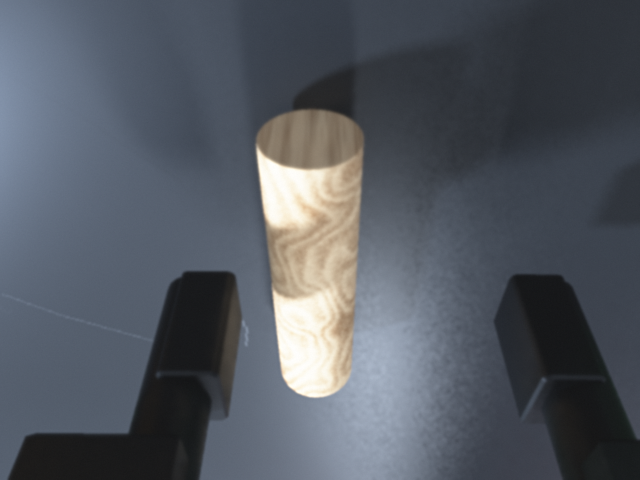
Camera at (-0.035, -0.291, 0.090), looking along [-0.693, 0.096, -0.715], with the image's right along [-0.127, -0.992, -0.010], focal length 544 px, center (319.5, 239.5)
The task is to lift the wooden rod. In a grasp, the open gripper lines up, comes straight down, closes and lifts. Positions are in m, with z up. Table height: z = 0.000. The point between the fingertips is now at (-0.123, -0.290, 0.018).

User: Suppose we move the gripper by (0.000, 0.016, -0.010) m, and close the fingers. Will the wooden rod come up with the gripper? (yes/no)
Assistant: yes

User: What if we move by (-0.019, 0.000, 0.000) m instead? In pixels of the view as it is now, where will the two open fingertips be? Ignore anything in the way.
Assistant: (258, 348) and (492, 351)
